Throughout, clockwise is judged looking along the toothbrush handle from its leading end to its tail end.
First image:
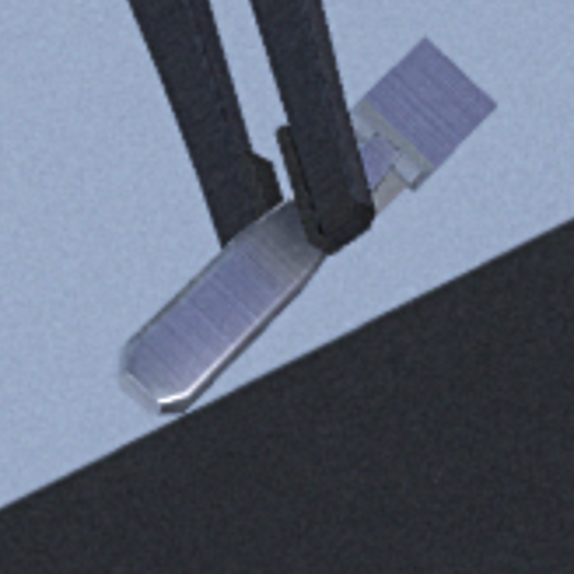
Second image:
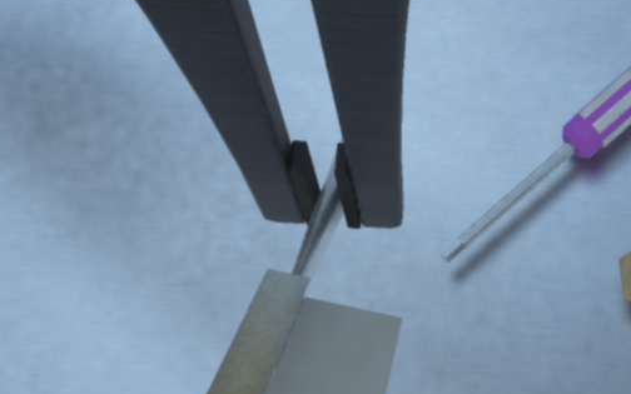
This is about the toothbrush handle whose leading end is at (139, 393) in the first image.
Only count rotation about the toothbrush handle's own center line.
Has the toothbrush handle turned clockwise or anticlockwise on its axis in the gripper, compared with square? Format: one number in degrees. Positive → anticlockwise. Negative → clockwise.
+10.4
